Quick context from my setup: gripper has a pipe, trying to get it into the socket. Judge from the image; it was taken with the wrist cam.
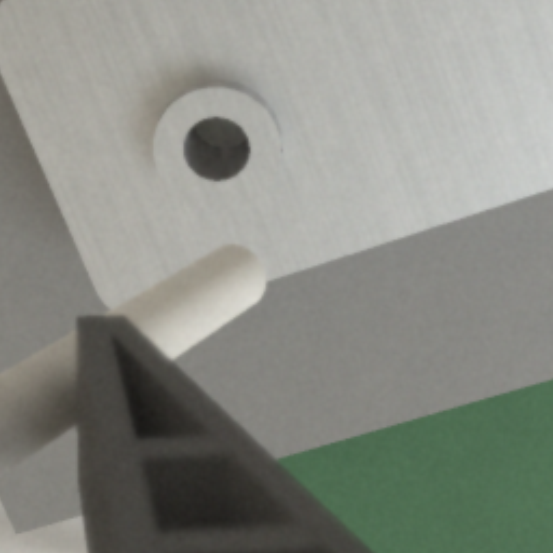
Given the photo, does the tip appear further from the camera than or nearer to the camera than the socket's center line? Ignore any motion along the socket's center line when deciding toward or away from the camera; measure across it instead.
Further
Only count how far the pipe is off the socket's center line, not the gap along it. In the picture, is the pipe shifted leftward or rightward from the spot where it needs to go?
It's shifted rightward.
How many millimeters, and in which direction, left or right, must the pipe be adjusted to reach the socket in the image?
5.4 mm, left
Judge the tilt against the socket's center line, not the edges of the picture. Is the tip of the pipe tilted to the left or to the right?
The tip is tilted to the right.
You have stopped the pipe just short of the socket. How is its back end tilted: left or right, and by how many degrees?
Left, 23°
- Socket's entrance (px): [216, 149]
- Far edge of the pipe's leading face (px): [229, 305]
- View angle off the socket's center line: 17°
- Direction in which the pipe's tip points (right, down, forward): [0.54, -0.22, 0.81]
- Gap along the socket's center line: 37.7 mm
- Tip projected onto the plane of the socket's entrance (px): [251, 174]
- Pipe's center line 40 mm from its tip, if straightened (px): [208, 448]
